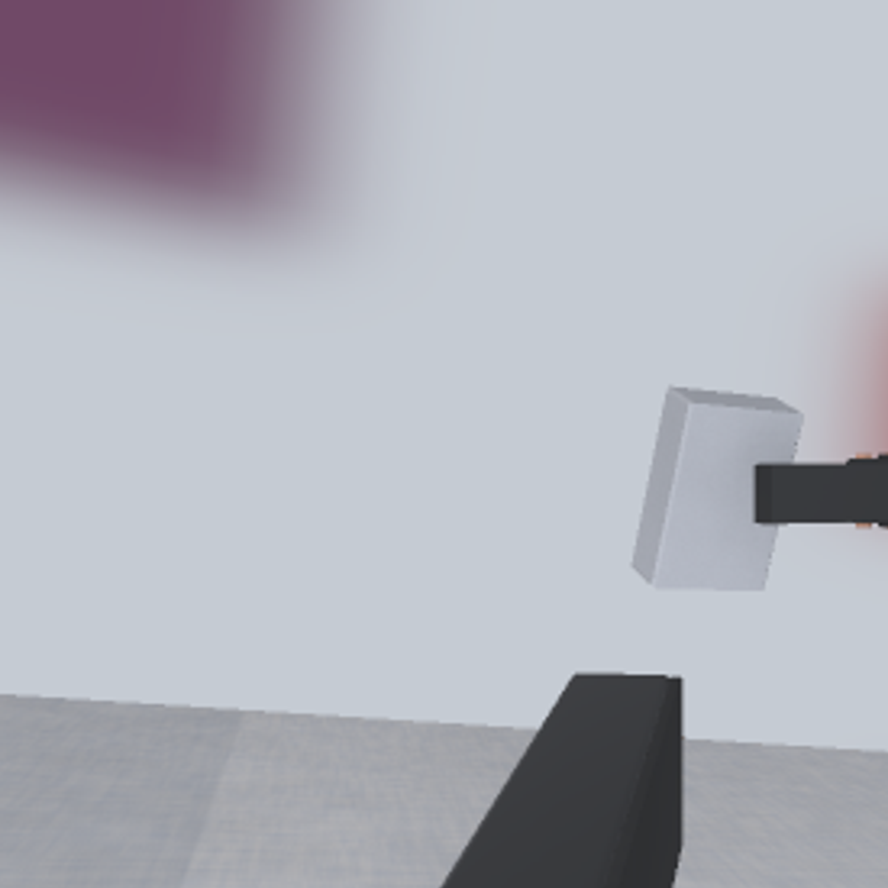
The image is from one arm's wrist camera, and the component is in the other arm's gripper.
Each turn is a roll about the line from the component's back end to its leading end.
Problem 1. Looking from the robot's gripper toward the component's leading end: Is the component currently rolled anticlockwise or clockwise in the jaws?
Anticlockwise

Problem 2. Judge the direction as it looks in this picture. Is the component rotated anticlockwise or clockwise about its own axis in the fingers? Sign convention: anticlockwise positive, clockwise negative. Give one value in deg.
-19

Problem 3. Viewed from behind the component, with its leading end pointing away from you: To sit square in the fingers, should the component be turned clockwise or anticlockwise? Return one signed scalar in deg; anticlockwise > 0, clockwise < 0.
-19

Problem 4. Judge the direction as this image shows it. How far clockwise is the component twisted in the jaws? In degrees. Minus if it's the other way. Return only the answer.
19
